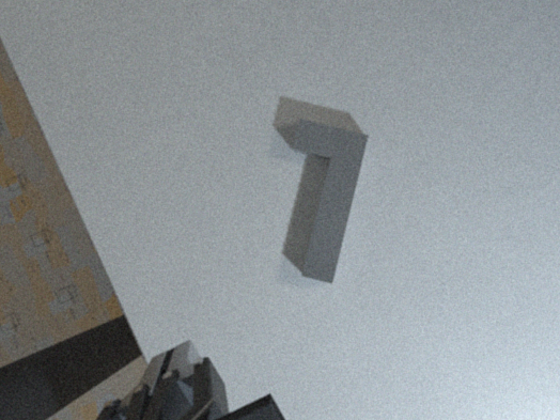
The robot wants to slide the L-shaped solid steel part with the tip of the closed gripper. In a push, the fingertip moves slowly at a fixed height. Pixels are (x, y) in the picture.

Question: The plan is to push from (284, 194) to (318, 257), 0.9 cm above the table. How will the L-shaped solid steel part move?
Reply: It slides, and turns counterclockwise by about 15° (seen from above).
